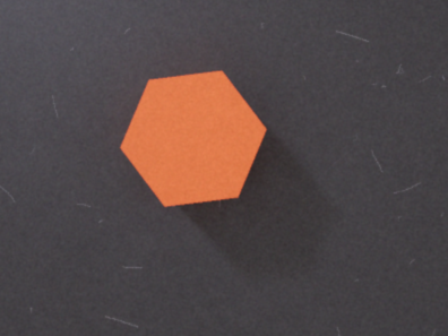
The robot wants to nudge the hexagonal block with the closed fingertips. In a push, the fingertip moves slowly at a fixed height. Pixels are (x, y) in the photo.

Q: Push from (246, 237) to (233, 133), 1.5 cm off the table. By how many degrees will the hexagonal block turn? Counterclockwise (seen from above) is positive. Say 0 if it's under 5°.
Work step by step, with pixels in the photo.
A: In the photo, it goes mostly up.
The center of mass is at (195, 139).
The push's line passes right of the center of mass.
Pushing up, right of the center of mass, turns it counterclockwise.
Answer: 33
